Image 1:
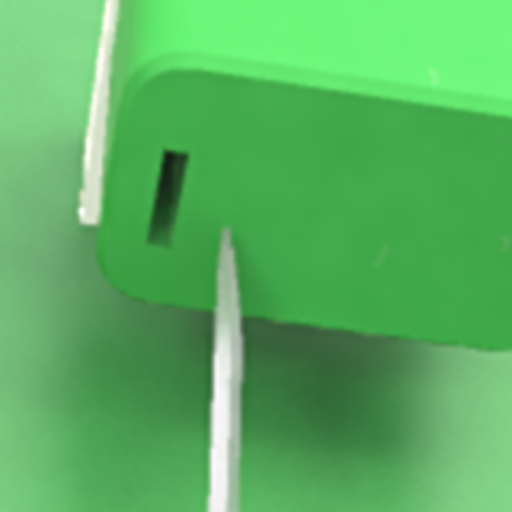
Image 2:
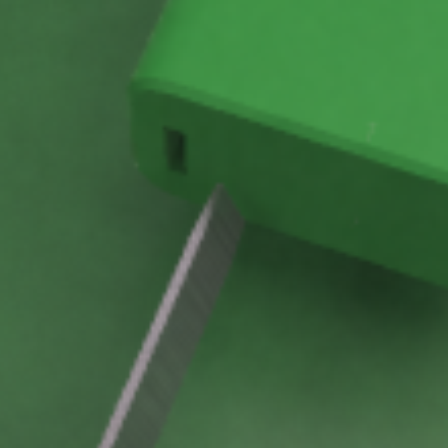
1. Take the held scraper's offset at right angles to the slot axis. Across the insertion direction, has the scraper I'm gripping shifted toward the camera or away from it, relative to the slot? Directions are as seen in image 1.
It has shifted away from the camera.

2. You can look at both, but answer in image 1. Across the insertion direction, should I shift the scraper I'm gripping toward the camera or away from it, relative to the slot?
I should shift it toward the camera.

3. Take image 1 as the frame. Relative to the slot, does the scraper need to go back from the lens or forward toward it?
Forward toward the lens, 7.9 mm.

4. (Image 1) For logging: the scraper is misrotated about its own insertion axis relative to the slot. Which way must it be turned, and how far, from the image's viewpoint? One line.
clockwise 18 degrees

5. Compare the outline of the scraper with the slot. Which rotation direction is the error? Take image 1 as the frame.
Counterclockwise

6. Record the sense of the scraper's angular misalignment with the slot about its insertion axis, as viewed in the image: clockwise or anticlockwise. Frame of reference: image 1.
anticlockwise

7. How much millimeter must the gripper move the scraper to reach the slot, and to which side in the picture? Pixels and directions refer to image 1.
7.9 mm to the left
